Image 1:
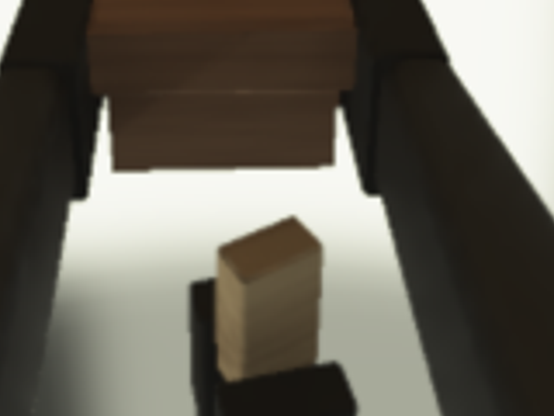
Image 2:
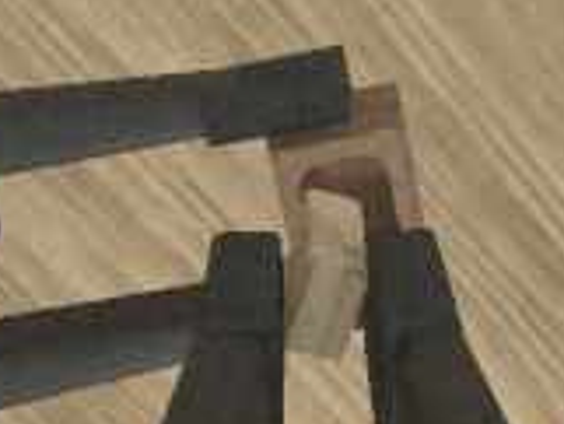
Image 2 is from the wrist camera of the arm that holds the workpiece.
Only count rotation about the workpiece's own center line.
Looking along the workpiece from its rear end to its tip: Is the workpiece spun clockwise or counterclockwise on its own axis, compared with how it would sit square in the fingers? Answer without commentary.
clockwise
